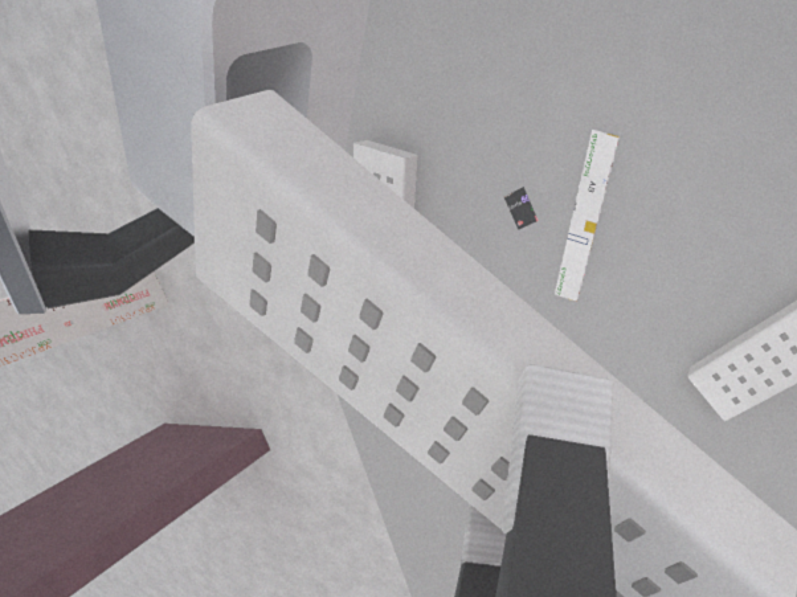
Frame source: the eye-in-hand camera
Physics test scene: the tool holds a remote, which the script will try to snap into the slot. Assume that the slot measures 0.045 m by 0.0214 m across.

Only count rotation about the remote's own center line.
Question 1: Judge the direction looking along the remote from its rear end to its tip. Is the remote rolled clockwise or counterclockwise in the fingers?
clockwise
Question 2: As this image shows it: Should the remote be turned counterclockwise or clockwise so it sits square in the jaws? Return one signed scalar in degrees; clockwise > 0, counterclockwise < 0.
-17
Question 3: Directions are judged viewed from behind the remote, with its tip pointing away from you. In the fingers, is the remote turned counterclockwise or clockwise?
clockwise
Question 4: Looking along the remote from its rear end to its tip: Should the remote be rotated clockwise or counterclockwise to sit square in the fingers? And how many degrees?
counterclockwise, 17°
